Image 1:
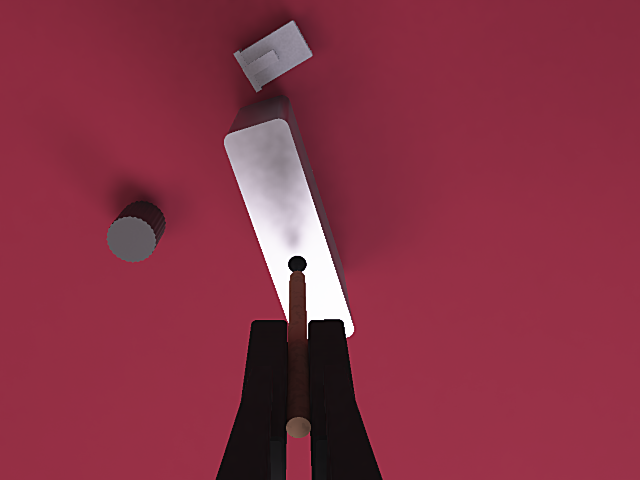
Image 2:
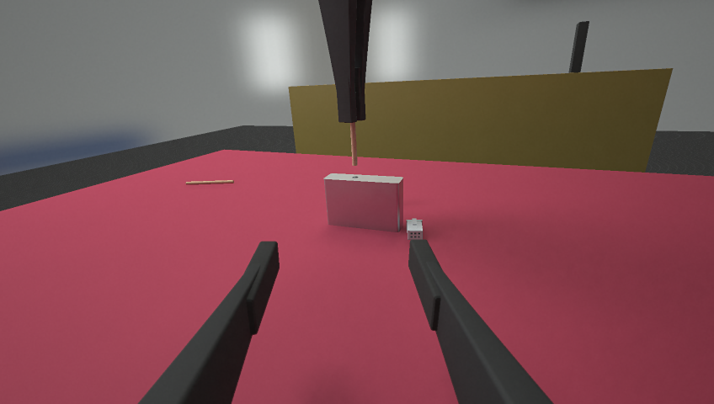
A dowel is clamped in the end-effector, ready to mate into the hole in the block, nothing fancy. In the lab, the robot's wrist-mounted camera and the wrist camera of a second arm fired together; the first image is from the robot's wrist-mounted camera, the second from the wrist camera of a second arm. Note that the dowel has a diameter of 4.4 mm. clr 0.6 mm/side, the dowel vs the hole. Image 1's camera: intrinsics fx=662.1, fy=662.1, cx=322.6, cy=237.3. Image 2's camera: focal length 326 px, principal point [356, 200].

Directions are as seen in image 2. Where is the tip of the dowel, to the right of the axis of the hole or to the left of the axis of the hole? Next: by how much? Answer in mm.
0.4 mm right
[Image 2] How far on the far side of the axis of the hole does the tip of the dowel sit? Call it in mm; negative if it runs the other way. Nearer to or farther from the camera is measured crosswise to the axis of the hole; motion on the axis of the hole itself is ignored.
-0.3
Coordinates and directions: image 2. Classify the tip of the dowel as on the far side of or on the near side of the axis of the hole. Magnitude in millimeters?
0.3 mm to the near side
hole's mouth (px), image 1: [297, 264]
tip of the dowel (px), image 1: [297, 278]
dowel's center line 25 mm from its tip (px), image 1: [297, 320]
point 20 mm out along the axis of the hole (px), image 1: [297, 293]
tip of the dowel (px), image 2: [355, 165]
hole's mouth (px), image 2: [355, 177]
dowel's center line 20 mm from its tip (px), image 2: [353, 142]
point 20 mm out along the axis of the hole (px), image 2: [354, 154]
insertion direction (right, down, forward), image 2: [0.05, 0.93, 0.35]
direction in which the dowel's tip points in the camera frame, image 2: [0.05, 0.93, 0.35]
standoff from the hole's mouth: 11.0 mm
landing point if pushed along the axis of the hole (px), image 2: [355, 177]
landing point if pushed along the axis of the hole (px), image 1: [297, 262]
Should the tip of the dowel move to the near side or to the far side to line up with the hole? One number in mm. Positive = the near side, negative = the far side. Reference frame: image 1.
-0.5
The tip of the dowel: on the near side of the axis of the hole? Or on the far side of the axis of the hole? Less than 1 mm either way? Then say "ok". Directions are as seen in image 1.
ok
